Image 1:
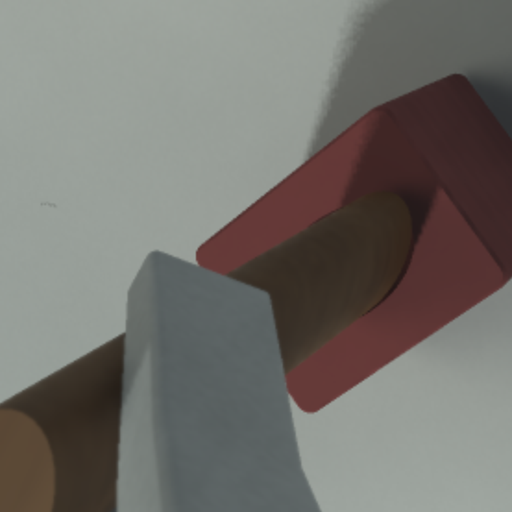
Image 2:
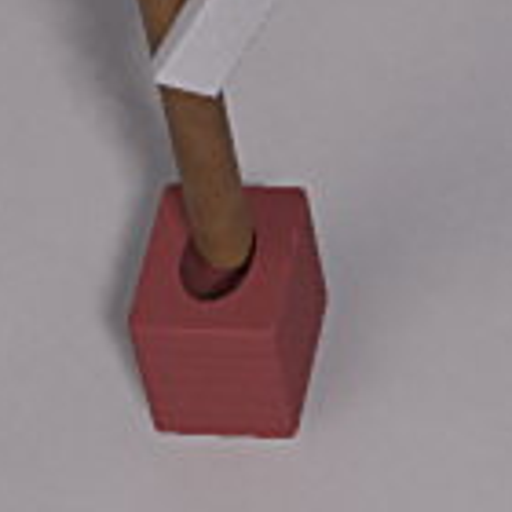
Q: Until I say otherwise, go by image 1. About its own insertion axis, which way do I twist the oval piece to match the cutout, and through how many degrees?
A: Clockwise, through 19 degrees.
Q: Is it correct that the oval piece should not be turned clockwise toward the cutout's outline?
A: No
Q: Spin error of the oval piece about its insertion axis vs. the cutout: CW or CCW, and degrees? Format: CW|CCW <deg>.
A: CCW 19
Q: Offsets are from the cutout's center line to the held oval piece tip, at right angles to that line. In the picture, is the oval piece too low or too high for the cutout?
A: It's too high in the picture.
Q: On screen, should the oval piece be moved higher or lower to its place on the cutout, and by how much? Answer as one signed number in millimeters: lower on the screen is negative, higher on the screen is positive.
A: -2.0 mm
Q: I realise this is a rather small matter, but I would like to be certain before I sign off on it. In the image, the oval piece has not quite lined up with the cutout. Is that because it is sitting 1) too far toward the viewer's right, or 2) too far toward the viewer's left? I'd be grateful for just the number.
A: 1
